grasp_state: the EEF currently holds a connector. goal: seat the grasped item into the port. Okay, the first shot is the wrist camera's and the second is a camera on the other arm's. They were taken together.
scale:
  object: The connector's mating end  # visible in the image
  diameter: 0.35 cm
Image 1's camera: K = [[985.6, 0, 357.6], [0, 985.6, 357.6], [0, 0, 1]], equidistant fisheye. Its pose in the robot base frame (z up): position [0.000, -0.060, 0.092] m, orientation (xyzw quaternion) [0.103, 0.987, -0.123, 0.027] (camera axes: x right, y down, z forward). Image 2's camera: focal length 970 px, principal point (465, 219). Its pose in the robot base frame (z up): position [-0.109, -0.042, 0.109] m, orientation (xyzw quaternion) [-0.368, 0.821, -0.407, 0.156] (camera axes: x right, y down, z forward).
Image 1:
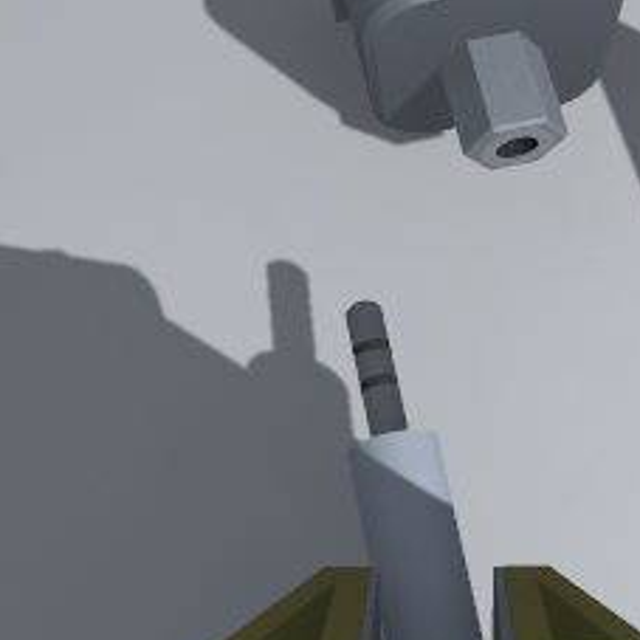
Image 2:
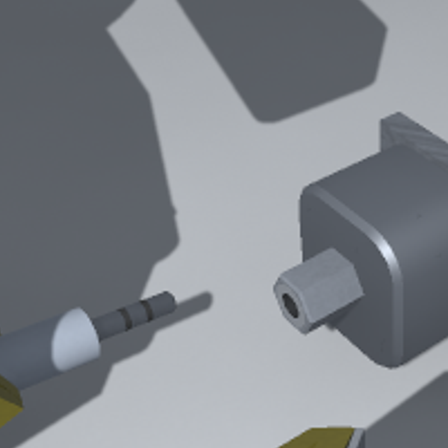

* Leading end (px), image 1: (362, 306)
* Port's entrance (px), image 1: (517, 147)
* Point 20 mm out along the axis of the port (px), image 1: (572, 348)
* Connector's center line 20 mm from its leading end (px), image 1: (406, 509)
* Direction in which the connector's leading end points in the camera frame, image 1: [-0.19, -0.91, 0.37]
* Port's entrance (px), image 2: (290, 305)
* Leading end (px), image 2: (172, 300)
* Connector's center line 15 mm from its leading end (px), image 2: (80, 336)
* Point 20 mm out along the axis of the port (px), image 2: (171, 370)
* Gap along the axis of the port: 10.6 mm
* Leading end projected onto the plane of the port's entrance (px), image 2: (230, 271)
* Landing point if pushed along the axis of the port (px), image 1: (340, 205)

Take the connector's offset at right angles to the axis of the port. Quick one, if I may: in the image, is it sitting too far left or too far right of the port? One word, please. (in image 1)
left

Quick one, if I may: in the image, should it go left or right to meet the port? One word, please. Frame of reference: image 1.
right

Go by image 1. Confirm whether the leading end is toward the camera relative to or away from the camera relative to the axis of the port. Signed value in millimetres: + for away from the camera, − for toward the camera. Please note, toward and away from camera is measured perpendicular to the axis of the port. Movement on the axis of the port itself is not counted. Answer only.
+3.4

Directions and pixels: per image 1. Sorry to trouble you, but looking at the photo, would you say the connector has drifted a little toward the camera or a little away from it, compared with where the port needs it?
away

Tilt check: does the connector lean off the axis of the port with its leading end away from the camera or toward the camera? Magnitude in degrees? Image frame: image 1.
7° away

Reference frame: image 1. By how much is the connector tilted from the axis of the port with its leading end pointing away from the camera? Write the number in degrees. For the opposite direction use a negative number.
+7
